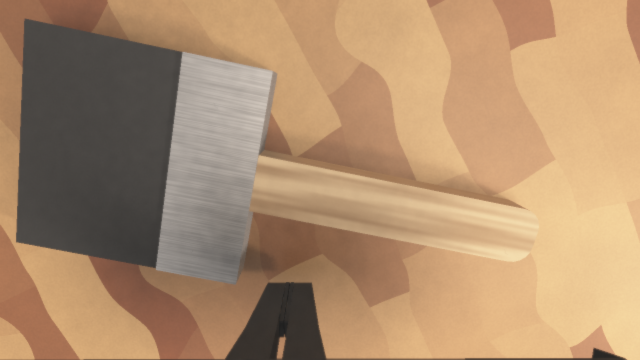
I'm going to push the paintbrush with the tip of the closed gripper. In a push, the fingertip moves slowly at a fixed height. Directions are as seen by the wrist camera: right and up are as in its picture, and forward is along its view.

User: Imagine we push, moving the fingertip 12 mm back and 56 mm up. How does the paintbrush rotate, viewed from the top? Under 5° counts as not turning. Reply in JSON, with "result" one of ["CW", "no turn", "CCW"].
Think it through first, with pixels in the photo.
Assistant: The push goes from [290, 288] to [286, 120].
In the photo, it goes mostly up.
The center of mass is at [225, 173].
The push's line passes right of the center of mass.
Pushing up, right of the center of mass, turns it counterclockwise.
Answer: {"result": "CCW"}

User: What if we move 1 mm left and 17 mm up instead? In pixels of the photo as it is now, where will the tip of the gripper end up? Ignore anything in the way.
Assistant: [287, 239]

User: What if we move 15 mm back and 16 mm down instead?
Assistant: [285, 354]
